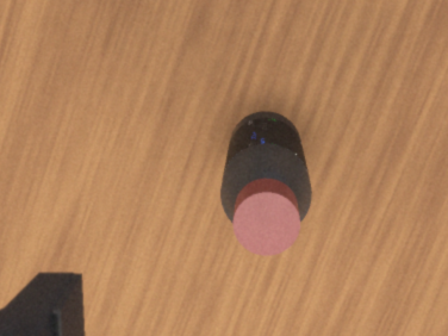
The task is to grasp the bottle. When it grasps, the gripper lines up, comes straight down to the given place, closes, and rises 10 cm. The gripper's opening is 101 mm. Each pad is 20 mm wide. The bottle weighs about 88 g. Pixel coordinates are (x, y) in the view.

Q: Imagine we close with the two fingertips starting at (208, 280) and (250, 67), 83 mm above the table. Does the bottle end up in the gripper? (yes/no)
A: no
